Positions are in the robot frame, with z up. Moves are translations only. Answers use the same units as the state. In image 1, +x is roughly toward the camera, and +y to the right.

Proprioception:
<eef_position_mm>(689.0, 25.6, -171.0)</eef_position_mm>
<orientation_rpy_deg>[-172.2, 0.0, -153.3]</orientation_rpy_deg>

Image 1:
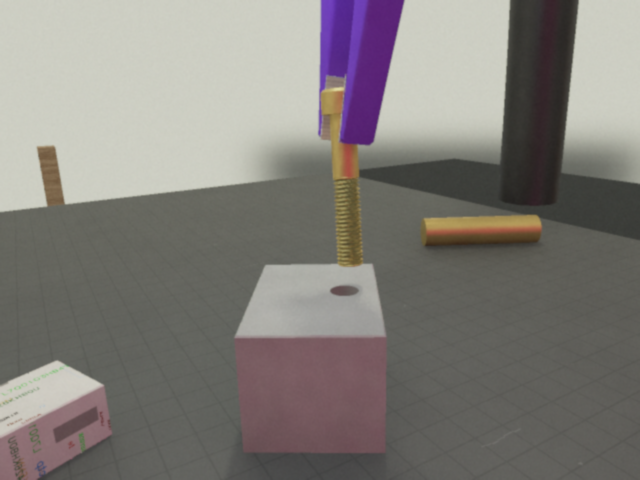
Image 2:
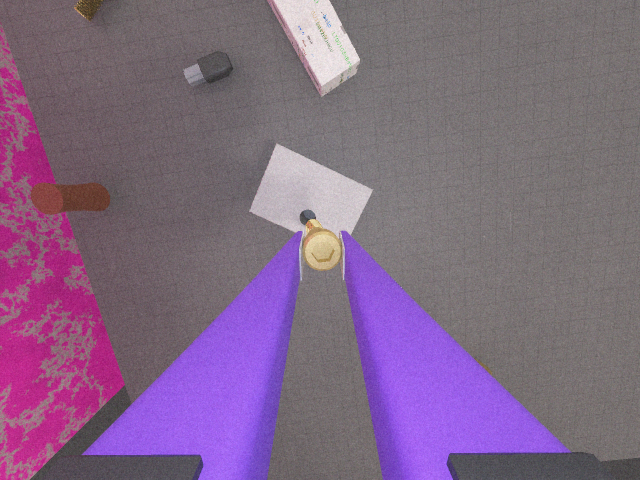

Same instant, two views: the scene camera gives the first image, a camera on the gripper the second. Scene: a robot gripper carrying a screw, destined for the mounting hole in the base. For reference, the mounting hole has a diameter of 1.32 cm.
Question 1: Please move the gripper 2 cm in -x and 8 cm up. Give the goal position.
(669.0, 25.6, -91.0)
